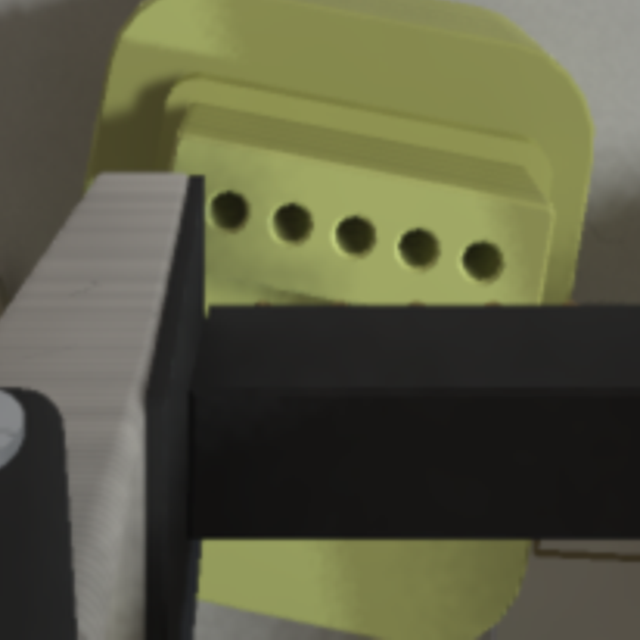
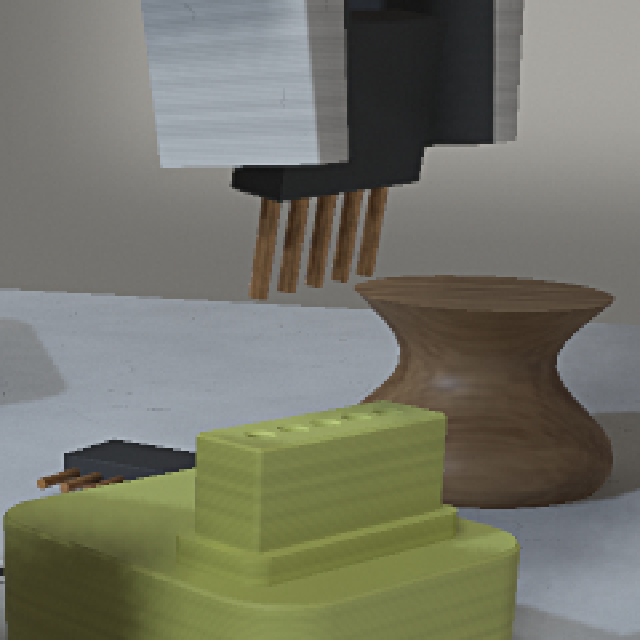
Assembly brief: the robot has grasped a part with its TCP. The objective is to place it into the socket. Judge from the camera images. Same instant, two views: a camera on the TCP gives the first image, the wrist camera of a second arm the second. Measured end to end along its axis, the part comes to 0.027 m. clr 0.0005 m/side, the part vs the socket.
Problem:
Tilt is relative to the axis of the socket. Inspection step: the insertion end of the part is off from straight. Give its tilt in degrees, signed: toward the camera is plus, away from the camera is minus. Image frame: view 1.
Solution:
-9°
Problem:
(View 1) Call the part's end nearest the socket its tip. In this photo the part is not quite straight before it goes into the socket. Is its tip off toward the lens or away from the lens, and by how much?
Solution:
Away from the lens, 9°
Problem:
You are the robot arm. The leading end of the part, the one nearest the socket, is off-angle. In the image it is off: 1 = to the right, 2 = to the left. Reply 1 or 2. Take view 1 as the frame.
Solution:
2
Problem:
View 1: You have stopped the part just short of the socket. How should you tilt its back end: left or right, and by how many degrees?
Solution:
Left, 3°
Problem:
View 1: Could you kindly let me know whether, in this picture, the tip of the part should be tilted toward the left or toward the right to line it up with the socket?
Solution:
The tip should be tilted toward the right.
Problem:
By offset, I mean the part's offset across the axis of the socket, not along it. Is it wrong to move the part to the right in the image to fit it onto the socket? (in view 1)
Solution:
Yes
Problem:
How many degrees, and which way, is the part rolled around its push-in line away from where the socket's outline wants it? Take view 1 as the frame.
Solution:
11° counterclockwise.
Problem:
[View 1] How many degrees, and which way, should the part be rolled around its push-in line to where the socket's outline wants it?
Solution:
11° clockwise.
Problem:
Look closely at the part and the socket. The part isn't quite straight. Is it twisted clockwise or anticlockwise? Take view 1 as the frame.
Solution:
anticlockwise
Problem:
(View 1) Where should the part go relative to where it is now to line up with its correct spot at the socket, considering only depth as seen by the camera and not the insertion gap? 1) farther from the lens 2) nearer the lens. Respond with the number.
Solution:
2
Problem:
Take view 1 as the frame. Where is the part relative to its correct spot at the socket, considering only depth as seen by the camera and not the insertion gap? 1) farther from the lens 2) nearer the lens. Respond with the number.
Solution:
1
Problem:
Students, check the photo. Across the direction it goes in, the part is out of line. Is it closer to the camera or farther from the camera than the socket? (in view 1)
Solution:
Farther
